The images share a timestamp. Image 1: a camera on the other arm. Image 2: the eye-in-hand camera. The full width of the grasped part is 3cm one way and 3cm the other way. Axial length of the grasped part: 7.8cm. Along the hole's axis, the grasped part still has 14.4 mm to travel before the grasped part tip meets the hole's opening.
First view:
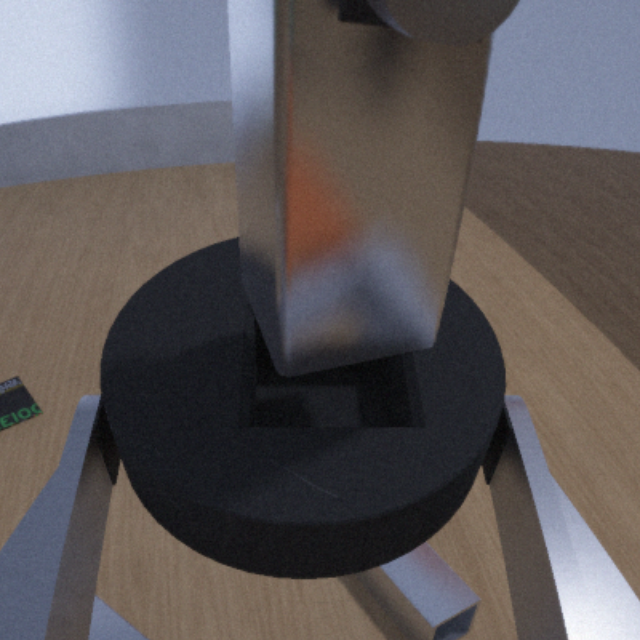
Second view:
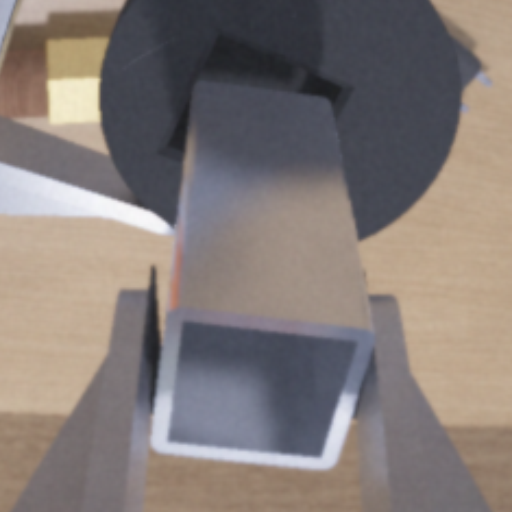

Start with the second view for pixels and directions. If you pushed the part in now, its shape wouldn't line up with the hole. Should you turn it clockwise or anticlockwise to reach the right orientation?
Turn it clockwise.
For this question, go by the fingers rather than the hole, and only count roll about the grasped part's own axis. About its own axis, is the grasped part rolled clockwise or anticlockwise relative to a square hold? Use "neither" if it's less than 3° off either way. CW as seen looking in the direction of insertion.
Clockwise
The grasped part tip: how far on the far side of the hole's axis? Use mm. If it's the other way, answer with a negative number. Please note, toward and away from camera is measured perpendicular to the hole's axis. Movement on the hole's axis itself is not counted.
0.4
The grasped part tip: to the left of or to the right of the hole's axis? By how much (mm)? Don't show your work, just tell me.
Left, 0.2 mm
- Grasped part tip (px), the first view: (334, 307)
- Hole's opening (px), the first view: (328, 360)
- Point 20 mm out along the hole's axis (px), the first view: (334, 284)
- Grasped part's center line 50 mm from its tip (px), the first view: (350, 48)
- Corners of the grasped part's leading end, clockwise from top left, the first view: (238, 273), (378, 250), (439, 345), (279, 379)
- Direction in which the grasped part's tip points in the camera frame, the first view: [0.00, 0.65, 0.76]
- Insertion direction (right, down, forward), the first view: [0.00, 0.65, 0.76]
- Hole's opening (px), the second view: (253, 119)
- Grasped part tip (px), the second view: (253, 149)
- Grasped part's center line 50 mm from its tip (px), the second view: (256, 284)
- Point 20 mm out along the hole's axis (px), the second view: (254, 160)
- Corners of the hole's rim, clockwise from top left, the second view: (218, 37), (344, 90), (285, 195), (166, 149)
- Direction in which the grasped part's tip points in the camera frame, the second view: [0.03, -0.64, 0.77]
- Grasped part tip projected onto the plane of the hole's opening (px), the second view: (253, 121)
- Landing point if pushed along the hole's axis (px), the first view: (330, 360)
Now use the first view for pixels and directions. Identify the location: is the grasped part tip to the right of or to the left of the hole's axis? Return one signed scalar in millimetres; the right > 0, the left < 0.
0.4
